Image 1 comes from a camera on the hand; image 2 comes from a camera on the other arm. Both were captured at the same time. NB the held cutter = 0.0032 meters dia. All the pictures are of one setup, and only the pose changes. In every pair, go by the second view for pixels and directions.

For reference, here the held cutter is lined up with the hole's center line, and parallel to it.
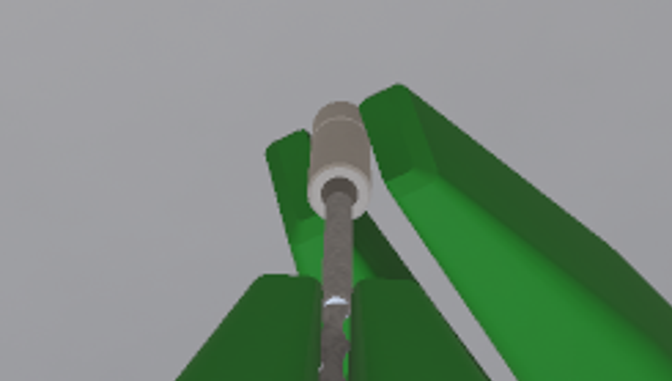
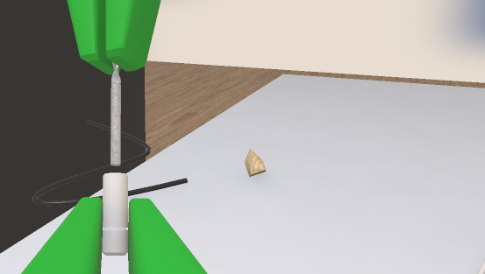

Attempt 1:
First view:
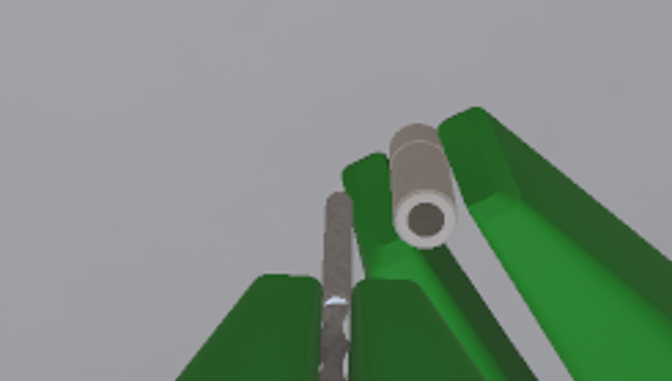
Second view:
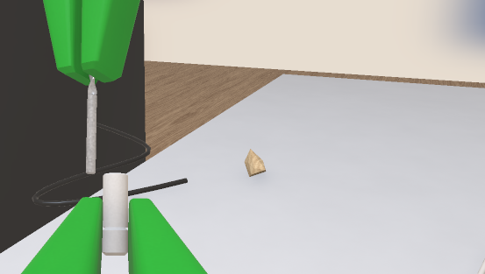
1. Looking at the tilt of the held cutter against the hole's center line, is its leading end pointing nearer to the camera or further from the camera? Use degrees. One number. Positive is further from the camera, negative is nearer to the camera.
0
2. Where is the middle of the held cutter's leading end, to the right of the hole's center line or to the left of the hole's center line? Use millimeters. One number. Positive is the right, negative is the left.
-8
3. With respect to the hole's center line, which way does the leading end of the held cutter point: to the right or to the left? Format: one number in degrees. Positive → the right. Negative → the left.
0
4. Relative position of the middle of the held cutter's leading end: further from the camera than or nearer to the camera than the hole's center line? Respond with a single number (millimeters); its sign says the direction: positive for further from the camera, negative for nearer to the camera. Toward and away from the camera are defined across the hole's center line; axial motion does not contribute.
7
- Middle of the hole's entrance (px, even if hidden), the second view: (115, 174)

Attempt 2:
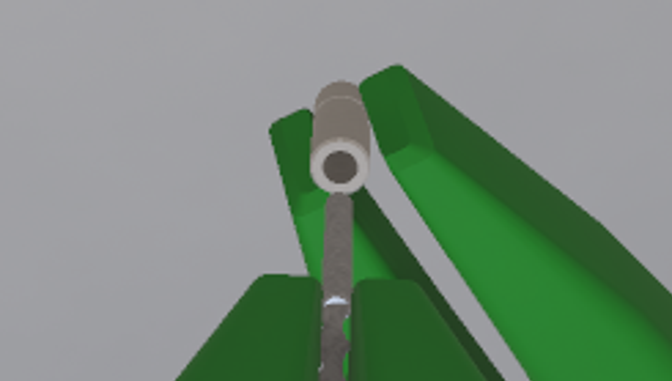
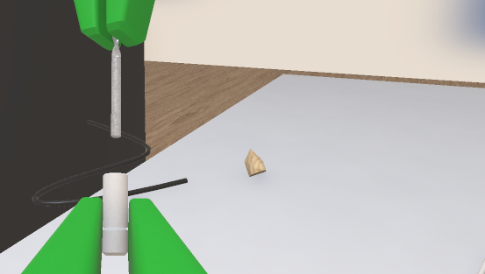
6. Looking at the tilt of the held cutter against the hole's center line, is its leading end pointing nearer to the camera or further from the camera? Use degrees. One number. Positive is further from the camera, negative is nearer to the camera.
0
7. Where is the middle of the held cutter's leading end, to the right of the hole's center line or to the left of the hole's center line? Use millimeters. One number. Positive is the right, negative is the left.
0
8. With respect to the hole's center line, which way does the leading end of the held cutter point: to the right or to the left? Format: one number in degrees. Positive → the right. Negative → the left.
0
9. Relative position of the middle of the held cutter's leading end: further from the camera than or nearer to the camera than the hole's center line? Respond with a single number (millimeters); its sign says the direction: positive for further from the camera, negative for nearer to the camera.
0
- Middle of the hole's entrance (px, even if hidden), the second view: (115, 174)

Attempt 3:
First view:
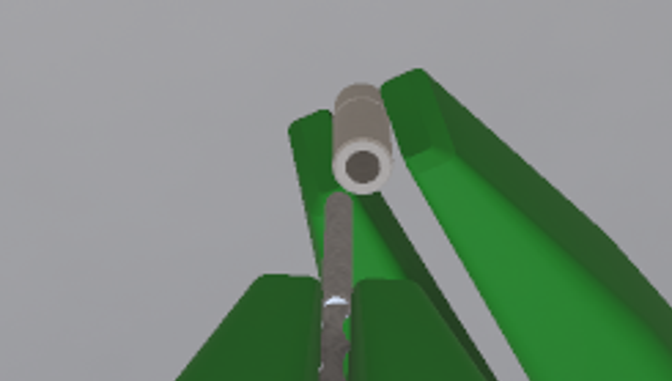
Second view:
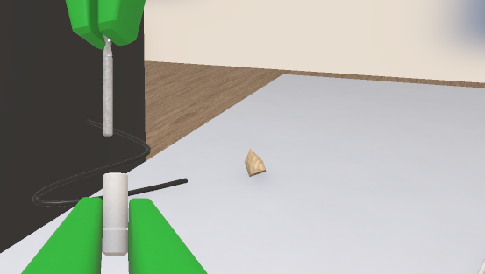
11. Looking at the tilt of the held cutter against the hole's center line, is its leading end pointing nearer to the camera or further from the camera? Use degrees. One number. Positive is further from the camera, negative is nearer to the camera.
1
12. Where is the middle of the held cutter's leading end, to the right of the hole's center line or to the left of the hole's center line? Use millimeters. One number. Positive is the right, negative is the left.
-3
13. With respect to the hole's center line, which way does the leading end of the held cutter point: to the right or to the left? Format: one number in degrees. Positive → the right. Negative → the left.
1
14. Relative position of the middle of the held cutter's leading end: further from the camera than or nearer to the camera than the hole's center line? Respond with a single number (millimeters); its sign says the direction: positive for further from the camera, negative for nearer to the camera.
1
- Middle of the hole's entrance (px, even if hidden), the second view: (115, 174)

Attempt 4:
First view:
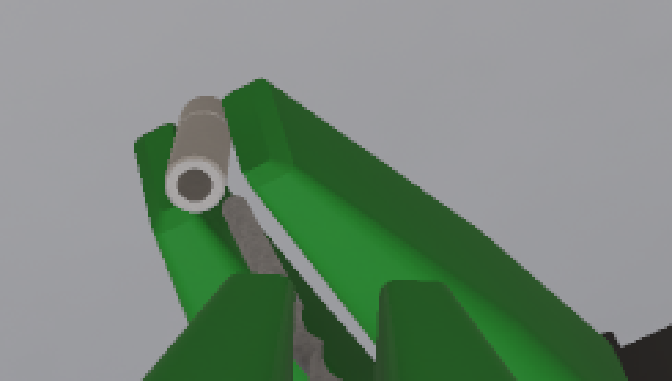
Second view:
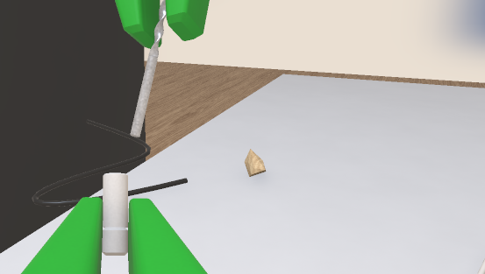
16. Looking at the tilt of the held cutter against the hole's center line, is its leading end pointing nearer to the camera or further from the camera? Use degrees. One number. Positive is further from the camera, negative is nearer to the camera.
5
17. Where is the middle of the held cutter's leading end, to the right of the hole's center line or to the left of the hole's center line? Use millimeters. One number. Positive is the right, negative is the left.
6
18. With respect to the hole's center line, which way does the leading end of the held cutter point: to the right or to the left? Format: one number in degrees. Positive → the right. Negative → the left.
-13
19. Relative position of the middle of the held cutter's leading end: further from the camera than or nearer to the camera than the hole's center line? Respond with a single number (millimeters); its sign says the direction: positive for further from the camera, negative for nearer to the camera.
0
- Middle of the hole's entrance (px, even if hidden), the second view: (115, 174)
